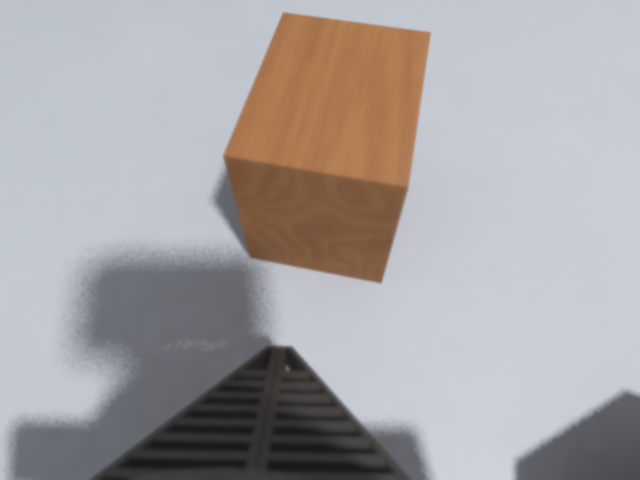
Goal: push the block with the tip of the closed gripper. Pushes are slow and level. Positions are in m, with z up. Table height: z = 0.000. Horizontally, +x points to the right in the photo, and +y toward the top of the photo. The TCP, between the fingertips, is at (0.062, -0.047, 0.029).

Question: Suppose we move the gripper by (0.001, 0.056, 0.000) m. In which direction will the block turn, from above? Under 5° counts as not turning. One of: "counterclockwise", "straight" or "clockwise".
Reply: clockwise

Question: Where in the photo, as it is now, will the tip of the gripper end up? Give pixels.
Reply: (290, 176)

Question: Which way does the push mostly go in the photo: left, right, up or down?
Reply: up

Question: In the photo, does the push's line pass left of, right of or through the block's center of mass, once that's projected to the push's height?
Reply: Left of it
